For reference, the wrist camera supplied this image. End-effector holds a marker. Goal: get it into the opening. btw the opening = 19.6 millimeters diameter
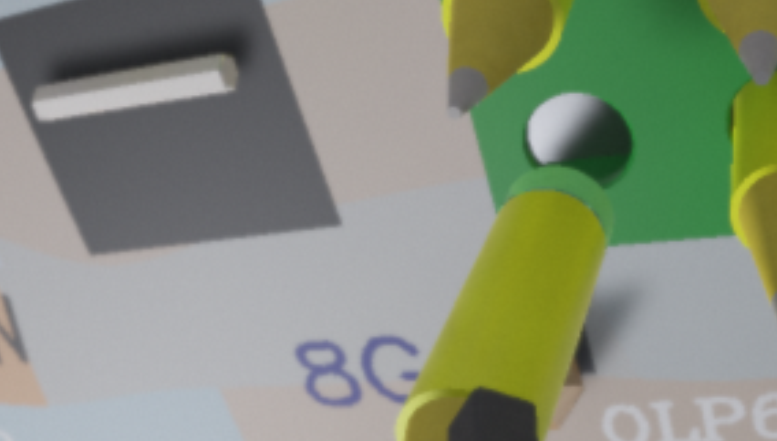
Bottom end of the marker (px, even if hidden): (560, 212)
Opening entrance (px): (578, 143)
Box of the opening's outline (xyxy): [526, 95, 632, 190]
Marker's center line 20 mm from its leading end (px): (533, 279)
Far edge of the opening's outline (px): (566, 188)
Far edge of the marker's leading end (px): (548, 252)
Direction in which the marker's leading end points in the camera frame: [0.30, -0.49, 0.82]
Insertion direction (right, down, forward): [0.25, -0.52, 0.81]
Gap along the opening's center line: 26.5 mm
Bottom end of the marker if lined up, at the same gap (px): (556, 221)
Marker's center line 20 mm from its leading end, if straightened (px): (539, 283)
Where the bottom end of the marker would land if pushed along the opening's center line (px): (581, 135)
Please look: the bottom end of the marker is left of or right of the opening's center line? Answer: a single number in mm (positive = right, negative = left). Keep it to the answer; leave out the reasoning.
0.1
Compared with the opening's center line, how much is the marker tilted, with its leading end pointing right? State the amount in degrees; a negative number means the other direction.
3
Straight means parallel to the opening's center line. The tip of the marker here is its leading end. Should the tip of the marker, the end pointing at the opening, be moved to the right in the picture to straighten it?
No
